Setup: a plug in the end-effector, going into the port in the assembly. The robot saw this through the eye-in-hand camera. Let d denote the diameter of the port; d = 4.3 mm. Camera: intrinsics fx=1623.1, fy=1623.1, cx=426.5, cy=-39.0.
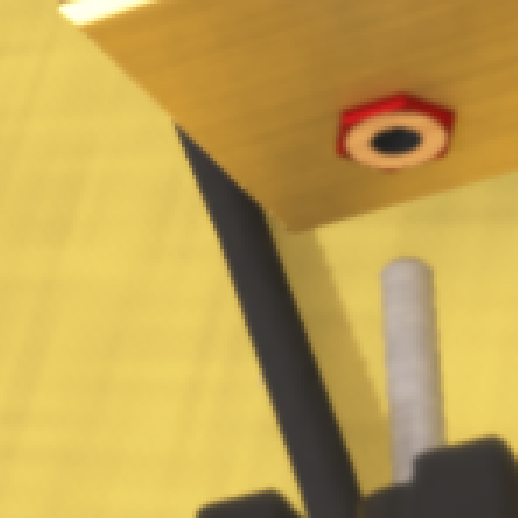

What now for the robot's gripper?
It's lined up and straight, so guide it straight in.
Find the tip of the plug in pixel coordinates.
(406, 265)
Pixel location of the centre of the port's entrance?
(396, 140)
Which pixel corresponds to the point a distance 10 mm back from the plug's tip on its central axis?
(415, 392)
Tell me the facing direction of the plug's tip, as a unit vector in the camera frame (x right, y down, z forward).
[-0.07, -0.79, 0.61]
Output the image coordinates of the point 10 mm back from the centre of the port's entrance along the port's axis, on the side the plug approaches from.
(405, 252)
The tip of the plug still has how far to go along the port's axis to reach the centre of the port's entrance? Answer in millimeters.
11.1 mm
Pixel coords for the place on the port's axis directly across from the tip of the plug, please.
(406, 265)
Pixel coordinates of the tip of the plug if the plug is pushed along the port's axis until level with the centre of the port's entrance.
(396, 140)
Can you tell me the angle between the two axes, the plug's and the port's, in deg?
1
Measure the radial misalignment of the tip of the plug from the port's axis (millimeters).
0.0
